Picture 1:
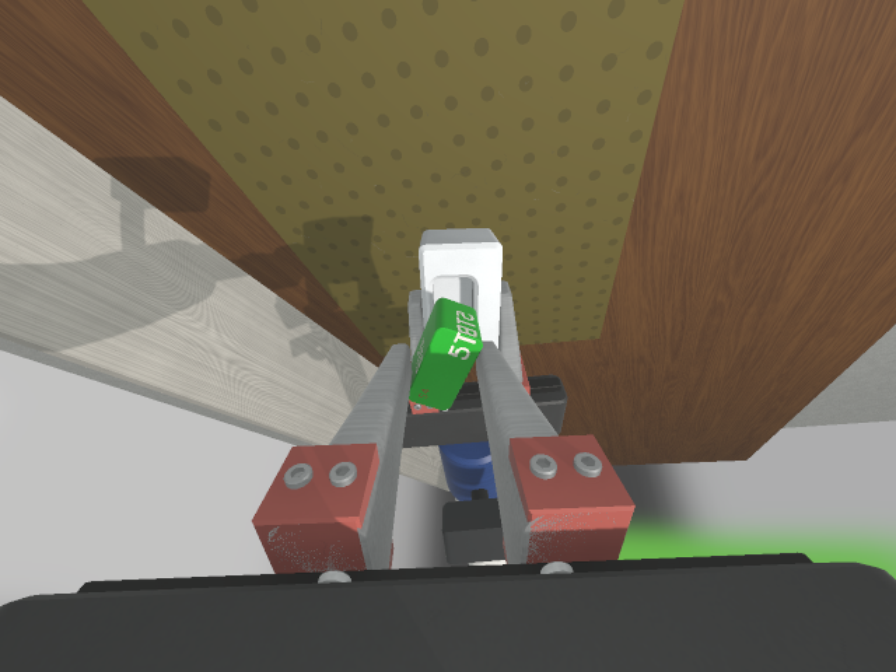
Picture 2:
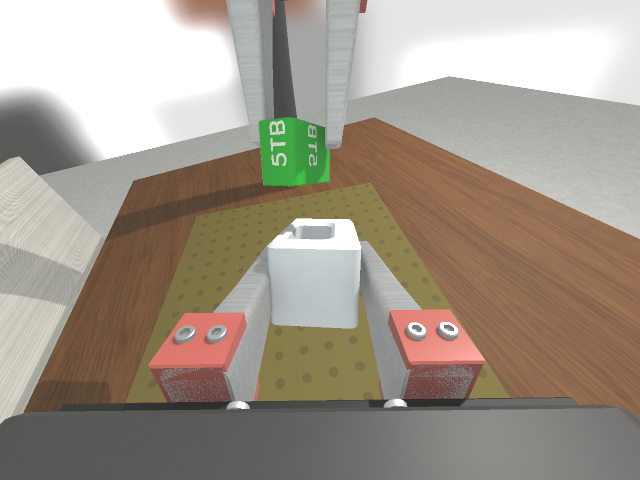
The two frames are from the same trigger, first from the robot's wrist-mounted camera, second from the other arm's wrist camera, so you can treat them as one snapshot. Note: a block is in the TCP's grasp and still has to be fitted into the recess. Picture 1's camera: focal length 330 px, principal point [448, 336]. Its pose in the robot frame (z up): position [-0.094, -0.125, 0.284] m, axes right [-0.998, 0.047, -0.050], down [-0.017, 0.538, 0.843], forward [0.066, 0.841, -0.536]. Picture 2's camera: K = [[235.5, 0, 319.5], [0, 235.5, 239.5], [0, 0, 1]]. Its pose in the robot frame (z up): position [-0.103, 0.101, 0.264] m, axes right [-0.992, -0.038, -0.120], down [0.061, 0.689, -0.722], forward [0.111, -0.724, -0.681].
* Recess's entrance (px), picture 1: [454, 315]
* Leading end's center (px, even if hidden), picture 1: [443, 337]
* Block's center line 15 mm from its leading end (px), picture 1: [443, 356]
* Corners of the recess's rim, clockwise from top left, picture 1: [432, 279], [474, 278], [473, 347], [435, 348]
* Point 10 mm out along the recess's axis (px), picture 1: [454, 324]
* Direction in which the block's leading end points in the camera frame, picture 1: [-0.02, -0.51, 0.86]
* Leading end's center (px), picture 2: [299, 183]
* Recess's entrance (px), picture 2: [311, 229]
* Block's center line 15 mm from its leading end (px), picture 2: [298, 151]
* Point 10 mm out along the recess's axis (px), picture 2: [311, 209]
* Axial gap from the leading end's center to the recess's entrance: 22.9 mm
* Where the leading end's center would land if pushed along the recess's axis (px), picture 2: [300, 228]
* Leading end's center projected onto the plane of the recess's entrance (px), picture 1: [442, 315]
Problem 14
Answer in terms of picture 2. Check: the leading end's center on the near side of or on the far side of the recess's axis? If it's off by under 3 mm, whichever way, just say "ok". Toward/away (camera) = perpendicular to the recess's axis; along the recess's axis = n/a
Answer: ok
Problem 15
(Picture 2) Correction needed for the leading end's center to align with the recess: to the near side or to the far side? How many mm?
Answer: 1.0 mm to the near side
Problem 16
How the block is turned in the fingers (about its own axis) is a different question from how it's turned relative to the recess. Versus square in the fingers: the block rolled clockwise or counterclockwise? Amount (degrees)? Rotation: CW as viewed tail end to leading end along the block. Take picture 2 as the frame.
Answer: 23° clockwise
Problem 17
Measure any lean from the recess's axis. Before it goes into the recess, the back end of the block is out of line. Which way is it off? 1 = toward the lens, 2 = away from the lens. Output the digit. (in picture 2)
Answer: 1
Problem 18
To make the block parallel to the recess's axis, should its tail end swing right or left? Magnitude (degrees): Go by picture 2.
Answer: 1° right
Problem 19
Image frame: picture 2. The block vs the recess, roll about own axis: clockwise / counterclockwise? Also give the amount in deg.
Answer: 23° clockwise
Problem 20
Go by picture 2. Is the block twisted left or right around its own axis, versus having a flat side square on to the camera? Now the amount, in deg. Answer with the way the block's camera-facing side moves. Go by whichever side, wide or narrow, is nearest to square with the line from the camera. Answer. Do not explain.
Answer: 33° left
